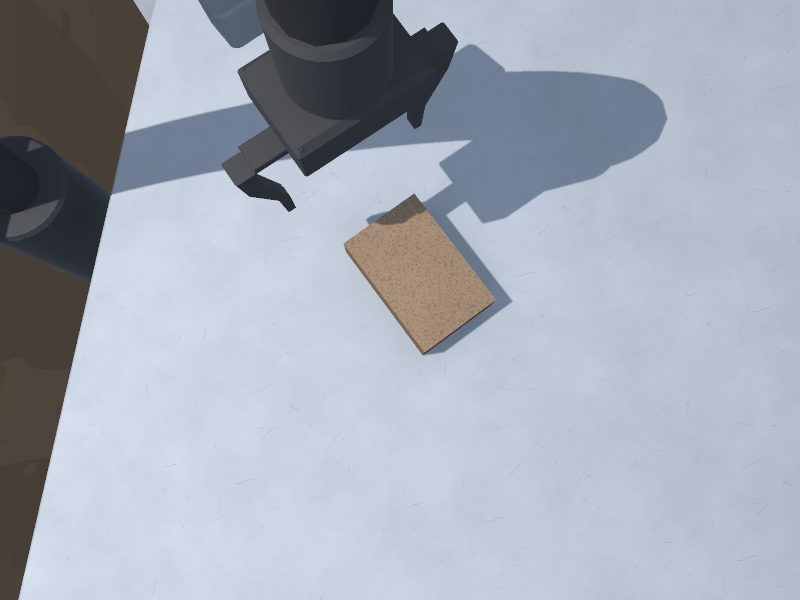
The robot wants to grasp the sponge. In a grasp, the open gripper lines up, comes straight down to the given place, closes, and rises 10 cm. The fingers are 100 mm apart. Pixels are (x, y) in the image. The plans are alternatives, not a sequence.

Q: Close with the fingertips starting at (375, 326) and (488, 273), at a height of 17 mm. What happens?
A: It's held firmly, and lifts cleanly.

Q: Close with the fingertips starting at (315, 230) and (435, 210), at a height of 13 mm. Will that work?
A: No

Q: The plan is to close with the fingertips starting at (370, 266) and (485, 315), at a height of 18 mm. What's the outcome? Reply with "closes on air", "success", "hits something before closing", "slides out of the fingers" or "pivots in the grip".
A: hits something before closing

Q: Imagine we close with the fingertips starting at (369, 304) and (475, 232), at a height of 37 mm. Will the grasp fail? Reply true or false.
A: true

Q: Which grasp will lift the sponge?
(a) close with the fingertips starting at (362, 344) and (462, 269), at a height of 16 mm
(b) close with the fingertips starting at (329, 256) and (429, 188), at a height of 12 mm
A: (b)

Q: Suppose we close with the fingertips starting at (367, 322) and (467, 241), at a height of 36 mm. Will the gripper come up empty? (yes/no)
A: yes
